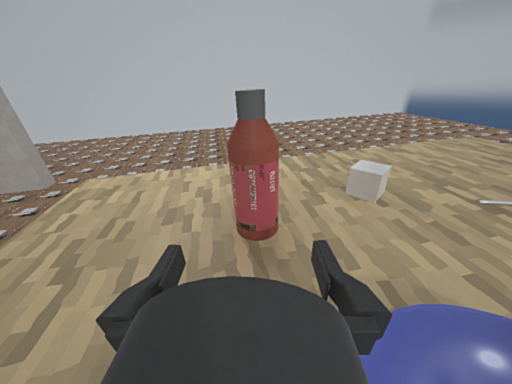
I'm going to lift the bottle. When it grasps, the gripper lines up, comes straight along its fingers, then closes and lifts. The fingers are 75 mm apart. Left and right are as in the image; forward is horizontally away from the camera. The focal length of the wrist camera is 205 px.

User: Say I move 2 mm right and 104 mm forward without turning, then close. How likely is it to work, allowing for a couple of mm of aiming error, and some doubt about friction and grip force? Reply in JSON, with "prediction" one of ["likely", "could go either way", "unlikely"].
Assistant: {"prediction": "unlikely"}

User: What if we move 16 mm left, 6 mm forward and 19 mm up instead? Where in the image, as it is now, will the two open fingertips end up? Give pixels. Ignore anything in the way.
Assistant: (152, 223) and (284, 218)

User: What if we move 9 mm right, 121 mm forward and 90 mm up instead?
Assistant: (214, 79) and (298, 74)

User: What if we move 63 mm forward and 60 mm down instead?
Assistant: (216, 250) and (291, 248)

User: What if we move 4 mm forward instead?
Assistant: (185, 248) and (310, 245)
